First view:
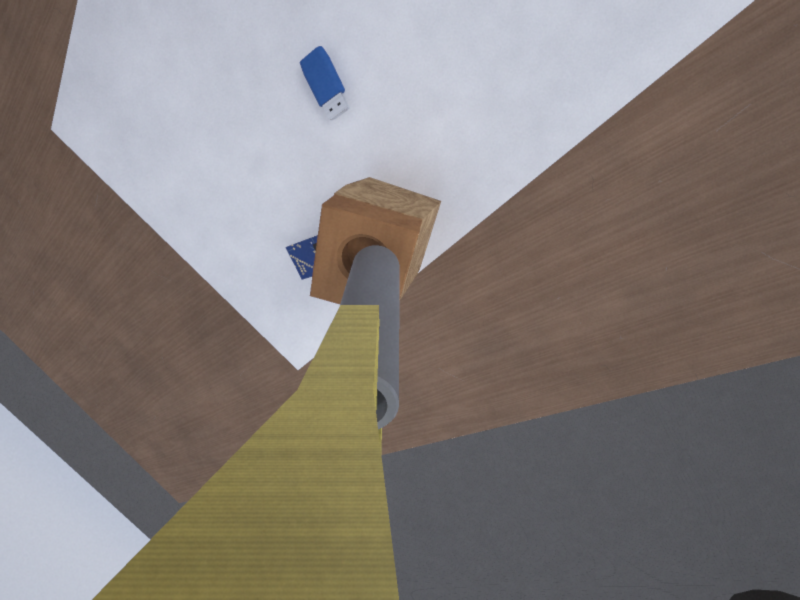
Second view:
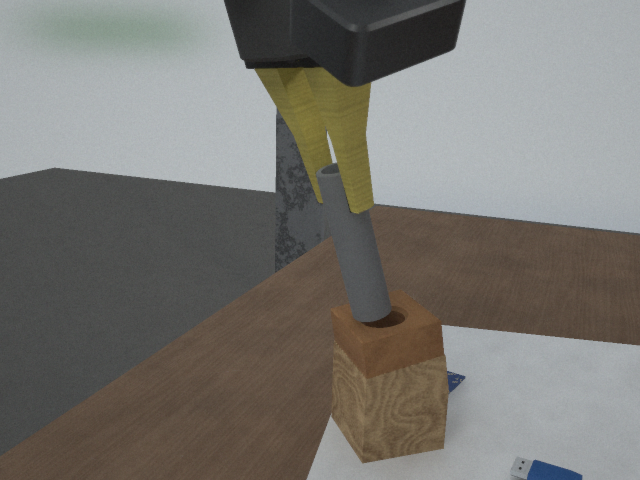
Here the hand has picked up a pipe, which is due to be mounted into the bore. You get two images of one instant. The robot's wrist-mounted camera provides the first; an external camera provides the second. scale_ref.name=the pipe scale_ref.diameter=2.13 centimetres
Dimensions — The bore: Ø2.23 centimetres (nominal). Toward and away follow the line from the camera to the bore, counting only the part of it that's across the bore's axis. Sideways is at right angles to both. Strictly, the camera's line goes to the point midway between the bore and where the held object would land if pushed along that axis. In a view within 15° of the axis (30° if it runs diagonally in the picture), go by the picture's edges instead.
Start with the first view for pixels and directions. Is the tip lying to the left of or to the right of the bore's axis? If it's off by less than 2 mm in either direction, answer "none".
right
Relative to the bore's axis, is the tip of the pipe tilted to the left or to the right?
left
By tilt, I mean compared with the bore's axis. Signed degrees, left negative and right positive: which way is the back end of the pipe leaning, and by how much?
+6°
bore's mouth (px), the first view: (363, 261)
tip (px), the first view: (376, 267)
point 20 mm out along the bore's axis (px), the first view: (353, 279)
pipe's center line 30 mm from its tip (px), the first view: (371, 300)
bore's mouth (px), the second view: (384, 316)
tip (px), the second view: (372, 311)
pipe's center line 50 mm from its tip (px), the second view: (351, 226)
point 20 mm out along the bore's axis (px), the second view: (379, 282)
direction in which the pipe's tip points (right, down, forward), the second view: [0.24, 0.89, 0.38]
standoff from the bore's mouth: 5.6 mm
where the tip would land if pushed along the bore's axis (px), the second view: (373, 320)
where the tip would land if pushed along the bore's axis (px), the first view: (378, 262)
